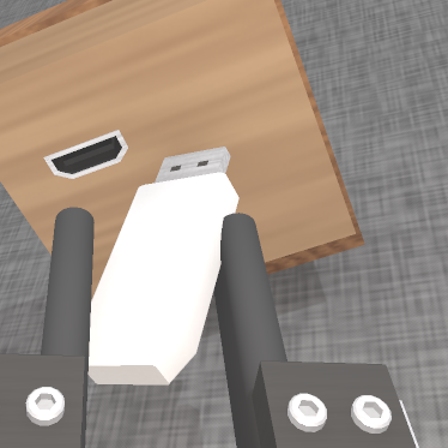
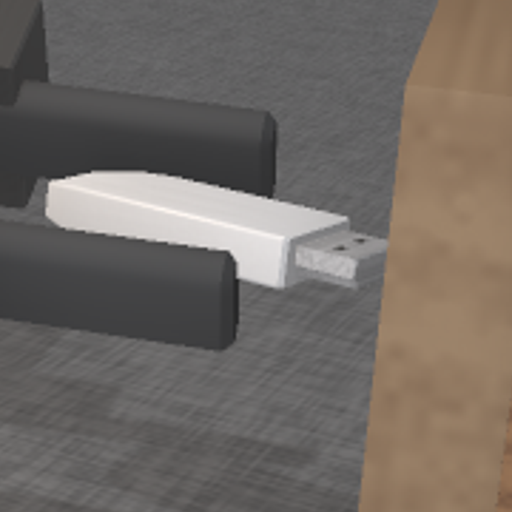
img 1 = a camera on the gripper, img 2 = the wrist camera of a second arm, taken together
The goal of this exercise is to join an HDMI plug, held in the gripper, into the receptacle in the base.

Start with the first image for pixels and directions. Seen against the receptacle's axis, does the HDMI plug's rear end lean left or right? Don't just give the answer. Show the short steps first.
Leading end at (199, 159)
30 mm back along its center line: (158, 276)
If it were straight, that would be at (215, 265)
The difference has a component of 56.5 px left
At about 5.8 px/mm, that's 56.5 / 5.8 = 9.7 mm
Its rear end leans asin(9.7 / 30) = 19° that way, so its leading end points right
Answer: Left
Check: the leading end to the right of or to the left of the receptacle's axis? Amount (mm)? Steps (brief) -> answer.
Leading end at (199, 159), receptacle at (88, 157)
Gap along the axis ≈ 2.6 mm
Pushed straight in, it lands at (197, 151)
Its miss has a component of 109.5 px right
Scale that way ≈ 4.84 px/mm
Offset = 109.5 / 4.84 = 22.6 mm
Answer: 22.6 mm right
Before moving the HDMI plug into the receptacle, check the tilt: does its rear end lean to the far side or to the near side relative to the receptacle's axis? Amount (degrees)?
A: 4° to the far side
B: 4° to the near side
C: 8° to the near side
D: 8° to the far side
D
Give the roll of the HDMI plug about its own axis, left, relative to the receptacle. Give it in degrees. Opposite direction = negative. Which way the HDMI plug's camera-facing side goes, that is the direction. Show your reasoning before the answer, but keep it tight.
Across its leading end, its midline runs from (169, 164) to (230, 153)
Matched to the receptacle, that would run from (168, 162) to (231, 155)
So it's rolled about 5° left
Answer: 5
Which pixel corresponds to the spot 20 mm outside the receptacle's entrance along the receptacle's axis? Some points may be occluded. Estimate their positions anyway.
(85, 222)
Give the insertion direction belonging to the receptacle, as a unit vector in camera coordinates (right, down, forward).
[-0.01, -0.57, 0.82]
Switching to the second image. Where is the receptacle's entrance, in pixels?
(415, 171)
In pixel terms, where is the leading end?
(377, 267)
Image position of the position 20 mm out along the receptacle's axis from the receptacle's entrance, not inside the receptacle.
(277, 154)
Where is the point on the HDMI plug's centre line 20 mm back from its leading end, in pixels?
(248, 236)
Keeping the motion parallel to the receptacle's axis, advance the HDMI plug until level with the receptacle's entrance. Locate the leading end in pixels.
(396, 270)
